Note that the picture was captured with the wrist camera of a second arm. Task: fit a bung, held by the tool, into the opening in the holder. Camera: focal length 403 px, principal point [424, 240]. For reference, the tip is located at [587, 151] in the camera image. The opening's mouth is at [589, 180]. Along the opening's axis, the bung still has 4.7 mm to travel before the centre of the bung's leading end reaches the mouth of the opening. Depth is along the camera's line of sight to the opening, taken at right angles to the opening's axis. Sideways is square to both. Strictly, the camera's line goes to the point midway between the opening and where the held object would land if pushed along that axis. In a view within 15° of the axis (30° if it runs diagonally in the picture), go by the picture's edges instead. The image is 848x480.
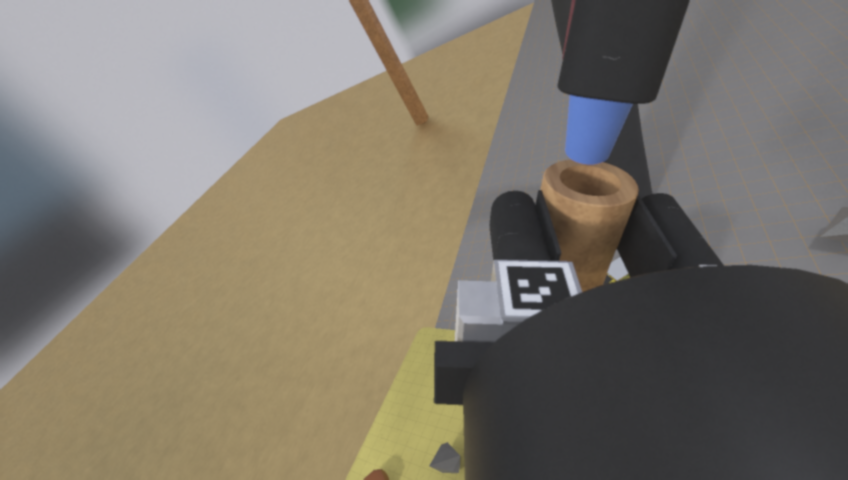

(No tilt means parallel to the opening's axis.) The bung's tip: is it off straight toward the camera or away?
Away, by 9°.

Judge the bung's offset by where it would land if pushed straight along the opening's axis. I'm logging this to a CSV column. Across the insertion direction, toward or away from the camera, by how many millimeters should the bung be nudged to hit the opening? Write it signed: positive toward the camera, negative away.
7.9

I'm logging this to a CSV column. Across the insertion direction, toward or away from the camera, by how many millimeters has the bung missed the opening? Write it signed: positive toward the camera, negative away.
-7.9

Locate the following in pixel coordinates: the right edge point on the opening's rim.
[621, 186]

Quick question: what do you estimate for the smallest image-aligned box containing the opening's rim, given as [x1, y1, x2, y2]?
[559, 165, 621, 196]

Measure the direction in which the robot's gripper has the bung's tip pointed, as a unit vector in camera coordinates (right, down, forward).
[0.08, 0.67, 0.74]

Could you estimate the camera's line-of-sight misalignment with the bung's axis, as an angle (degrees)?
55°

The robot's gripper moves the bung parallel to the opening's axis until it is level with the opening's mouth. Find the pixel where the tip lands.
[583, 165]

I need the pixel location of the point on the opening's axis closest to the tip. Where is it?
[594, 165]

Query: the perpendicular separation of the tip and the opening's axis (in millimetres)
8.4 mm

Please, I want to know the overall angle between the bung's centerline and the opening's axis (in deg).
9°
